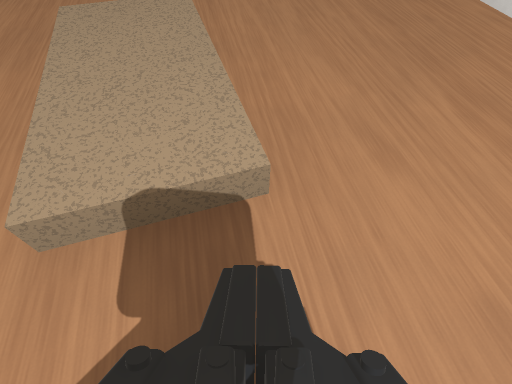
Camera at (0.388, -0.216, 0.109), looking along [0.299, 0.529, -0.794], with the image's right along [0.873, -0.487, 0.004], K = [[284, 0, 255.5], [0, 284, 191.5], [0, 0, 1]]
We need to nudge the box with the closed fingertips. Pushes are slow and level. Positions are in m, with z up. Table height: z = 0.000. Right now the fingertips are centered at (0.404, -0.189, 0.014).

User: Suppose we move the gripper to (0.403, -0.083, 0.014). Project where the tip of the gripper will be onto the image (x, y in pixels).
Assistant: (155, 115)

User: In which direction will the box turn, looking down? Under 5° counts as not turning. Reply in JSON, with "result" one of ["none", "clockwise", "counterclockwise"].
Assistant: {"result": "none"}
